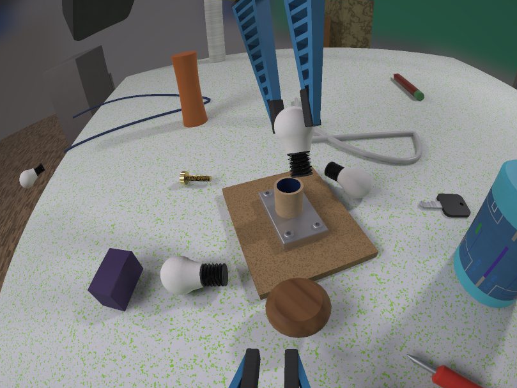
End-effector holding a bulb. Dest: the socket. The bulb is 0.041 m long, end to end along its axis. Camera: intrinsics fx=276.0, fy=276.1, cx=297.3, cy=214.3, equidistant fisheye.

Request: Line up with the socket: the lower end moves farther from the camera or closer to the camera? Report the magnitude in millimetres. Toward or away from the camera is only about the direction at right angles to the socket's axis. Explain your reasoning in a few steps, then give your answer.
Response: Lower end at [301, 175], socket at [288, 185]
Gap along the axis ≈ 14.3 mm
Pushed straight in, it lands at [301, 194]
Its miss has a component of 9.0 px closer to the camera
Scale that way ≈ 1.0 px/mm
Offset = 9.0 / 1.0 = 9.0 mm
Answer: 9.0 mm farther
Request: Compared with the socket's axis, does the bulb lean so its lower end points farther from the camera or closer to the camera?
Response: Closer
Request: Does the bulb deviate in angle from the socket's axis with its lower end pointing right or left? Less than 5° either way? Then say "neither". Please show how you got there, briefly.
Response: Lower end at [301, 175]
30 mm back along its center line: [294, 124]
If it were straight, that would be at [302, 129]
The difference has a component of 8.0 px left
At about 1.82 px/mm, that's 8.0 / 1.82 = 4.4 mm
Its top leans asin(4.4 / 30) = 8° that way, so its lower end points right
Answer: Right
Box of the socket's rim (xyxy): [276, 178, 300, 193]
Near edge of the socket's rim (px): [288, 193]
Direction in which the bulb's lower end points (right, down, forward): [0.14, 0.96, 0.25]
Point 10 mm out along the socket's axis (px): [288, 172]
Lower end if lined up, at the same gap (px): [288, 166]
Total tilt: 31°
